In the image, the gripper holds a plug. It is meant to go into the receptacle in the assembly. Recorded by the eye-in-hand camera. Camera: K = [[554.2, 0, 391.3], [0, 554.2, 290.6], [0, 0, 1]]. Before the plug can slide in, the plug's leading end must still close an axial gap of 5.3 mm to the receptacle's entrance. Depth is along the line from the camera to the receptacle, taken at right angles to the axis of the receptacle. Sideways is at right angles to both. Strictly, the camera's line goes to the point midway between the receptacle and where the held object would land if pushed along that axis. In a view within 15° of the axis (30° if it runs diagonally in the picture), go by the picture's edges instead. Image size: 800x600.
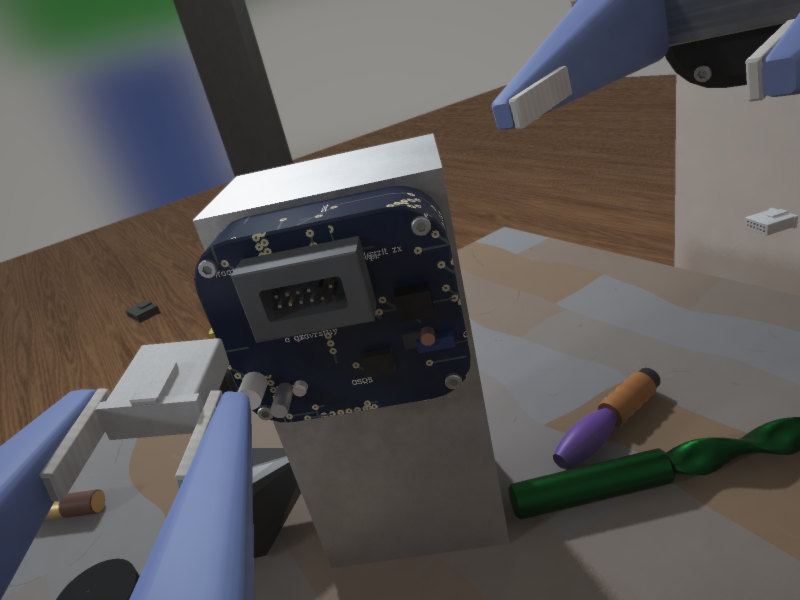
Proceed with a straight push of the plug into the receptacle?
No. Swing the plug's rear end 2.8 deg left and 3.2 deg towards the camera, pivoting on its leading end. Twist it 6.2 deg counterclockwise, as seen from its rear end. Shift the plug 17 mm right and 22 mm towards the camera. Then slide it straight in.

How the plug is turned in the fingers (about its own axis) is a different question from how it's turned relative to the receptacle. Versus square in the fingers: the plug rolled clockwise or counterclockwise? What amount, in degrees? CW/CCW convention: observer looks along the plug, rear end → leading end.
counterclockwise, 7.5 deg
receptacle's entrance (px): [303, 299]
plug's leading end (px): [186, 354]
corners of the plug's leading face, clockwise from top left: [140, 344], [221, 337], [230, 364], [152, 371]
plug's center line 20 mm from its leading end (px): [152, 419]
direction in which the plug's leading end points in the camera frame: [0.00, -0.51, 0.86]
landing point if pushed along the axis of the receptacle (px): [194, 342]
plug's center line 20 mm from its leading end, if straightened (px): [149, 413]
